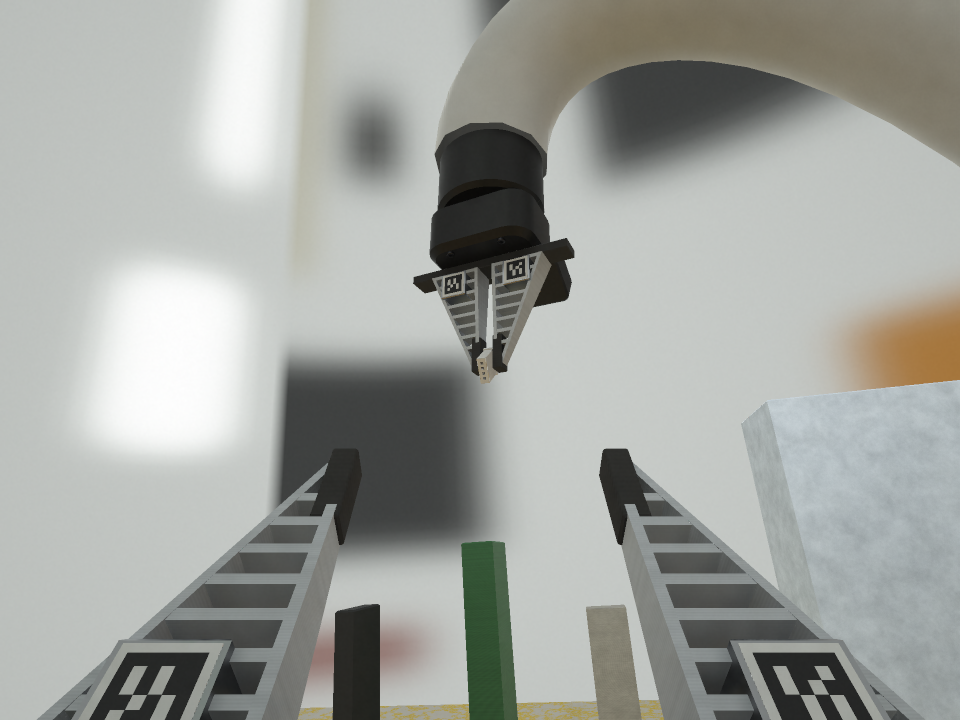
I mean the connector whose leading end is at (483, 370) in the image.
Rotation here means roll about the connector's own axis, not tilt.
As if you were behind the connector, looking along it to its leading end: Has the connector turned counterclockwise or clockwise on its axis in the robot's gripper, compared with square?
Counterclockwise
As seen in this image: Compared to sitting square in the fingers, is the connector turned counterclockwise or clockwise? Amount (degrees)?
6° clockwise
